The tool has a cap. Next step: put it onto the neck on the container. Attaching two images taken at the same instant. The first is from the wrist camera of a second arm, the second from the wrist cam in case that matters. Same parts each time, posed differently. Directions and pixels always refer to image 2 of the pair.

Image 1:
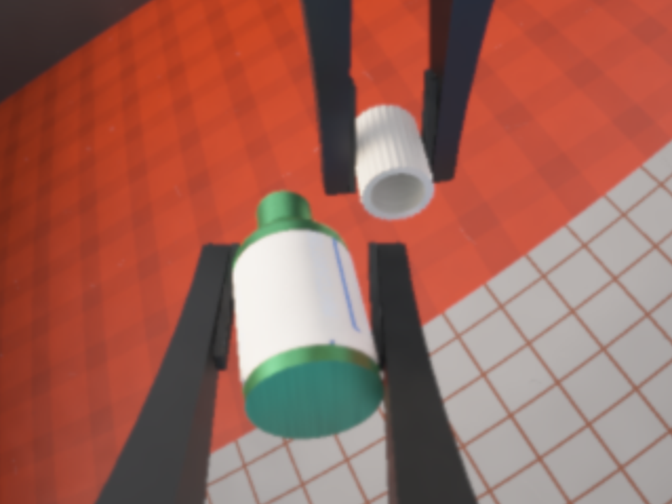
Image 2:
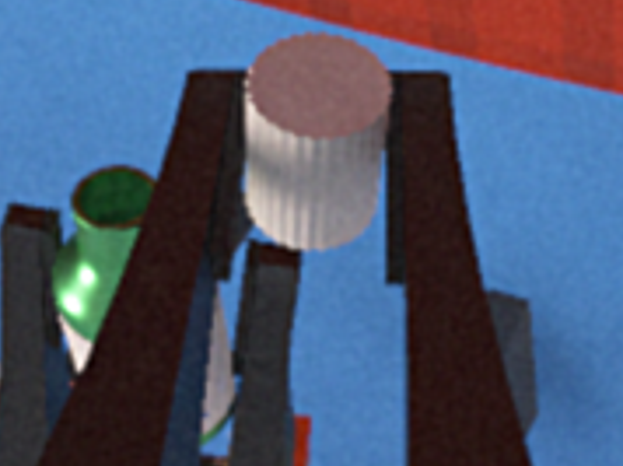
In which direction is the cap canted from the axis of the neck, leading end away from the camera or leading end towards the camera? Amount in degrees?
6° away
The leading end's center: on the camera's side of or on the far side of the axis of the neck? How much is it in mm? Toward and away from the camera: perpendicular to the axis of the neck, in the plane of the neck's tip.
7 mm to the camera's side
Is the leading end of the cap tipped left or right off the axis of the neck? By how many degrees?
3° left

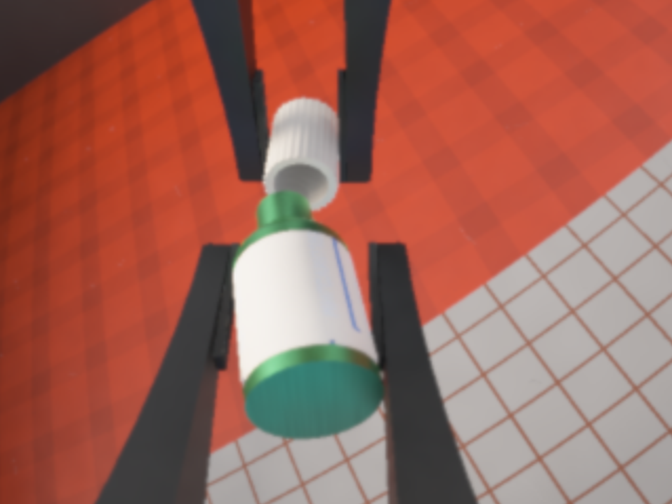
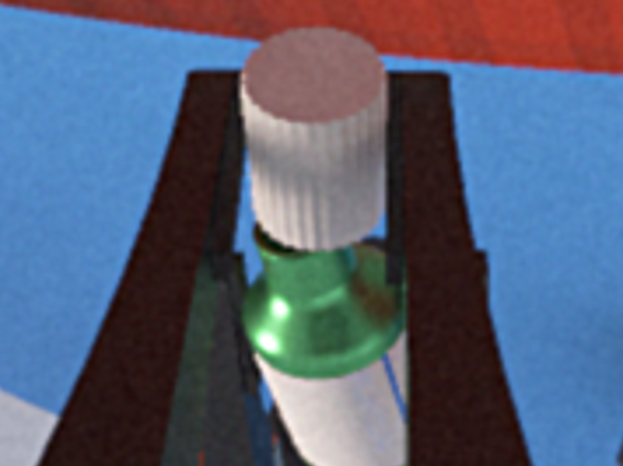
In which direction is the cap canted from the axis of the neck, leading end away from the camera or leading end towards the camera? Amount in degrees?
6° away
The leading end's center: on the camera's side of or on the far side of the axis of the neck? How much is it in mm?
4 mm to the camera's side
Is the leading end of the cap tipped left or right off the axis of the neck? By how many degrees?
9° left

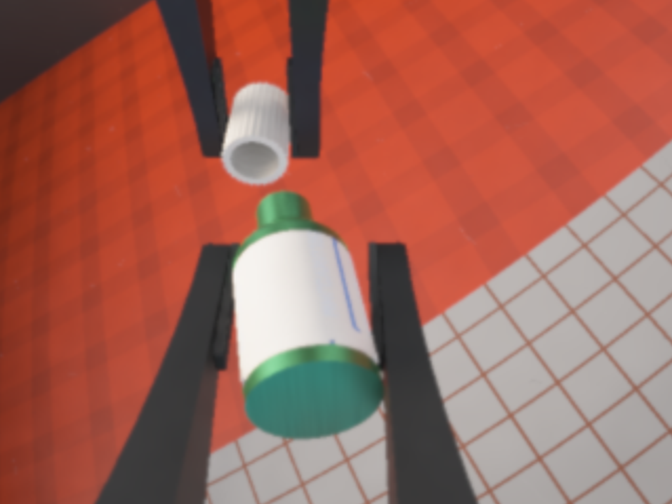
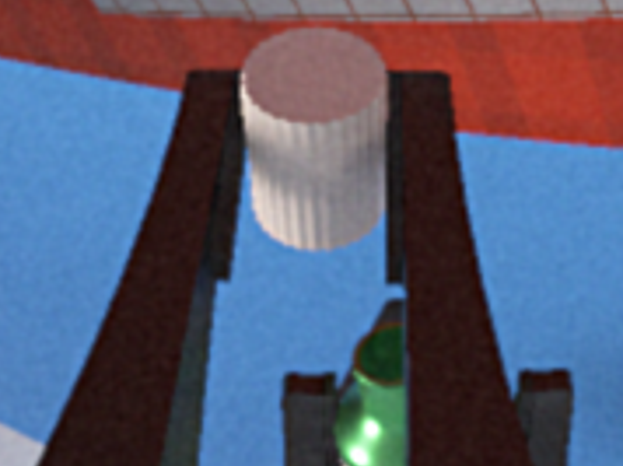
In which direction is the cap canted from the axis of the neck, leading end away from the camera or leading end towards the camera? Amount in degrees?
7° away
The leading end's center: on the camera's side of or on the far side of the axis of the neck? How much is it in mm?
7 mm to the far side
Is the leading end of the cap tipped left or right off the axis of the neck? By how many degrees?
8° left
